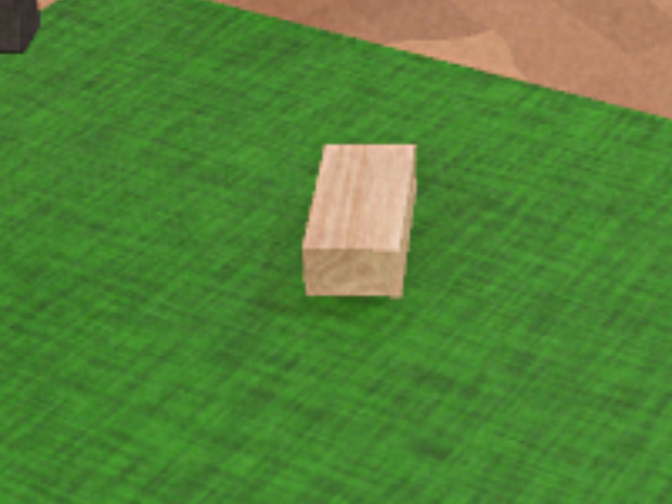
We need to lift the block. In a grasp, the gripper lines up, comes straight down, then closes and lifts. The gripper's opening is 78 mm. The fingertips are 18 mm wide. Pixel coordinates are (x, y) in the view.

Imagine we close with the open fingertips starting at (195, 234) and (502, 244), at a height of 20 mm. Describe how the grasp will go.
The fingers miss it, and close on air.
